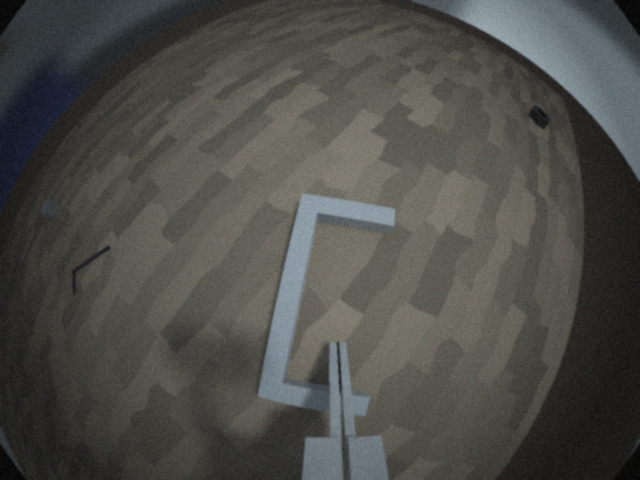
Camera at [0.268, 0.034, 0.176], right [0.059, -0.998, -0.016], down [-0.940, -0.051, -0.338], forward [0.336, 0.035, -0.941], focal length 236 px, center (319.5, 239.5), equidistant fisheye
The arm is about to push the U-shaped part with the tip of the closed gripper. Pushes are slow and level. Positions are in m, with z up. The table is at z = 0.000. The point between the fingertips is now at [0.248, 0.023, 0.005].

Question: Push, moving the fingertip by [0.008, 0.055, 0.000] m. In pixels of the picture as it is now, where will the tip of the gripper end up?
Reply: [261, 332]

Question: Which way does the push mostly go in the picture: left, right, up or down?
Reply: left

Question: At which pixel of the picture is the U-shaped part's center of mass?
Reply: [313, 298]

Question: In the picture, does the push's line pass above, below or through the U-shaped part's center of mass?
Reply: Below it

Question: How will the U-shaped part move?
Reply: It slides, and turns clockwise by about 15° (seen from above).
